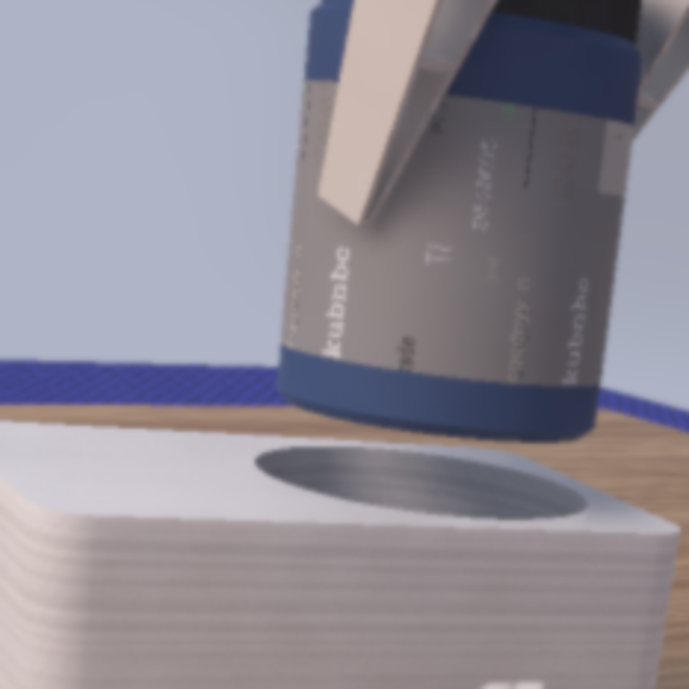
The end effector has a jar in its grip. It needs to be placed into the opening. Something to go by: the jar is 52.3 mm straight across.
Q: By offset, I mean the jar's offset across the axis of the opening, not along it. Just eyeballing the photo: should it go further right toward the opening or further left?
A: It should go further left.
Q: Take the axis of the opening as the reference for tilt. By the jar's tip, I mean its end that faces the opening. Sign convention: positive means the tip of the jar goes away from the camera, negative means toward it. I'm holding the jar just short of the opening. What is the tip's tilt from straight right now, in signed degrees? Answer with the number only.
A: -2
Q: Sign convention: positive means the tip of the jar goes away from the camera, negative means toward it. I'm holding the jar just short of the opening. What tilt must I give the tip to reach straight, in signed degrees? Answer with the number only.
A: 2
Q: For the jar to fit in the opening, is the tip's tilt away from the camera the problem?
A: No
